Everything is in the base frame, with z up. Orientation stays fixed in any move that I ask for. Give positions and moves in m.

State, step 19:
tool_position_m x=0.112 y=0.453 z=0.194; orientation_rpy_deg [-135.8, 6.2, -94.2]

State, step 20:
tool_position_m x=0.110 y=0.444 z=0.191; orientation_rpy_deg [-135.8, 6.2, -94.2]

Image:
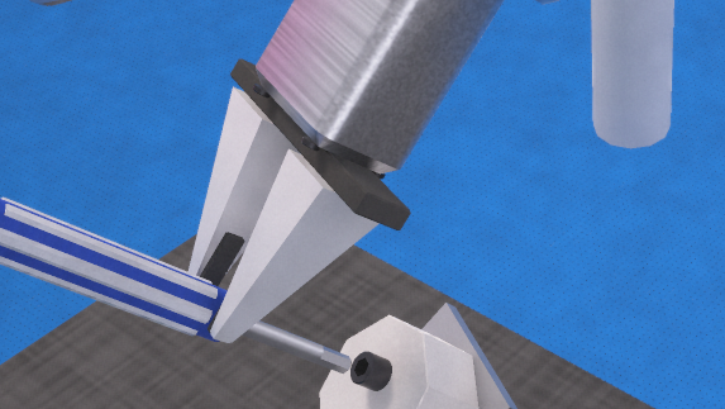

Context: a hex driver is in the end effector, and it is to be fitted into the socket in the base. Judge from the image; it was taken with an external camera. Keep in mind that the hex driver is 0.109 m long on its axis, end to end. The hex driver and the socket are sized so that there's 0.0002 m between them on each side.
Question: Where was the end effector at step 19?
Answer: x=0.112 y=0.453 z=0.194
